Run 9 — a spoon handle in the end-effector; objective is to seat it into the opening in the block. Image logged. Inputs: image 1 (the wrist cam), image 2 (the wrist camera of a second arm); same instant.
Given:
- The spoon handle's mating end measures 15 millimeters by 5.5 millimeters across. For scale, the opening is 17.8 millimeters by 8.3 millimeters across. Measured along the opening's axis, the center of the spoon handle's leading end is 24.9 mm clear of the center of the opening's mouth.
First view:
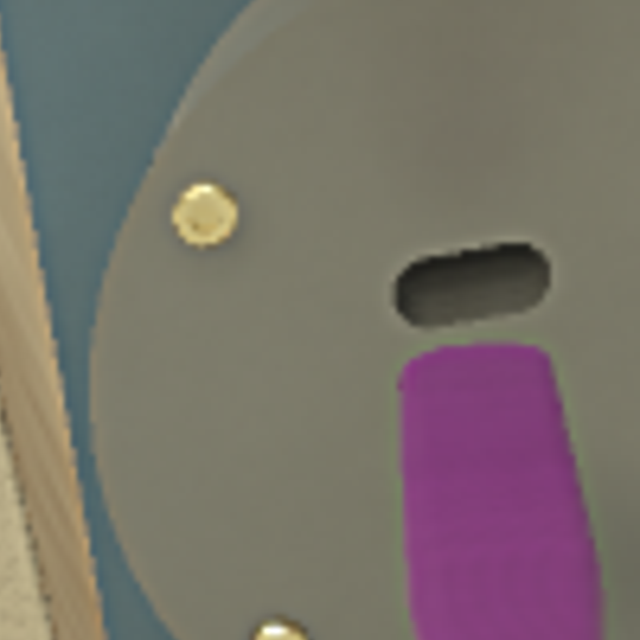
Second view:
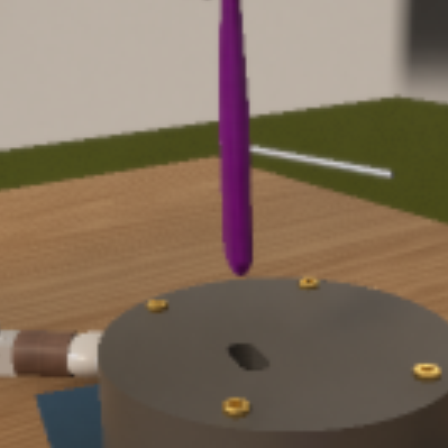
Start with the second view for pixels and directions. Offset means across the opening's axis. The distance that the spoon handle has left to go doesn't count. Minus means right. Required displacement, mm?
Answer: -2 mm
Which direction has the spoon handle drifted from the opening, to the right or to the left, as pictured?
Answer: It has drifted to the left.
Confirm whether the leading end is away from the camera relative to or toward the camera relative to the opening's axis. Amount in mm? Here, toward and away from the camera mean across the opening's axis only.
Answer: toward, 1 mm
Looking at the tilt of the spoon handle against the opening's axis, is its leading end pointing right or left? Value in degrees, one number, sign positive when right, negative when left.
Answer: 1
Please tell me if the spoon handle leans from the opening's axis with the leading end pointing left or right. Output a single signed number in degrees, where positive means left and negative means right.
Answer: -1
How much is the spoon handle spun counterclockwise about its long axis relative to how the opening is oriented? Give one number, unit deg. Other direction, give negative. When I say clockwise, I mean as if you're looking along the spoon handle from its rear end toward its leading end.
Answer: -7
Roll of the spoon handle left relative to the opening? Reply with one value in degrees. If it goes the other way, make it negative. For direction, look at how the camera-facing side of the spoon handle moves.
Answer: 7
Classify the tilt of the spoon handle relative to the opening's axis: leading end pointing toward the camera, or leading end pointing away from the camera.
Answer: toward
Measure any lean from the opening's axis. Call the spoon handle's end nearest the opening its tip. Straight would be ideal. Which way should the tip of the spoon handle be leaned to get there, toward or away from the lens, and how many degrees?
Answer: Away from the lens, 2°
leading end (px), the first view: (474, 359)
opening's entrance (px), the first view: (472, 285)
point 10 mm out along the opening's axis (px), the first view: (474, 321)
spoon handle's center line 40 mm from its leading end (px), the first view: (503, 574)
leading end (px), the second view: (238, 270)
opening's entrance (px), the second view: (248, 356)
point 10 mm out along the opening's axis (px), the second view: (247, 322)
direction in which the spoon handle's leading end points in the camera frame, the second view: [0.05, 0.97, 0.25]
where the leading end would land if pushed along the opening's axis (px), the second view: (239, 357)
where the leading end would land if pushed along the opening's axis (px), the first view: (469, 265)
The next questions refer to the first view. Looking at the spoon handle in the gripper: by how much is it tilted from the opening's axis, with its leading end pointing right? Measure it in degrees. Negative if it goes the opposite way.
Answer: -2
